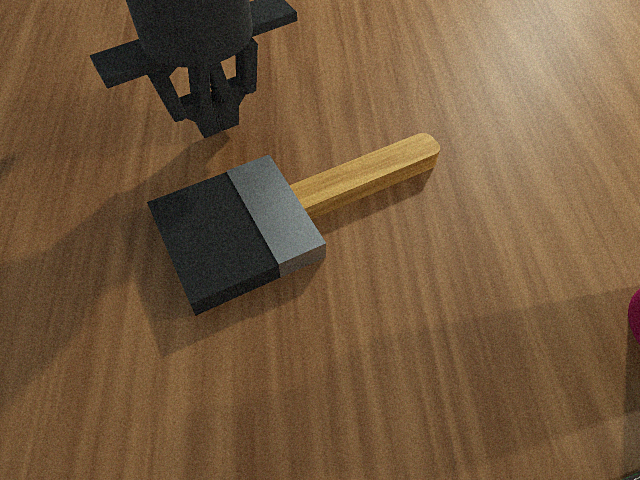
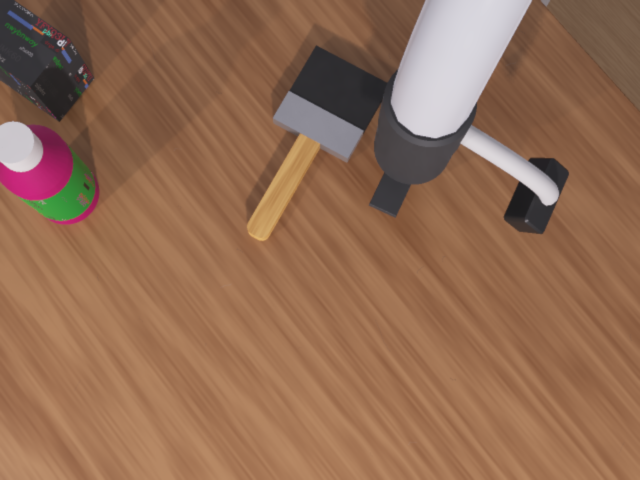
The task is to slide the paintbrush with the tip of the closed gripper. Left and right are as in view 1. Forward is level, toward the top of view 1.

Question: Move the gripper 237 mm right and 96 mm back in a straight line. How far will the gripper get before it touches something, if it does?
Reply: About 48 mm
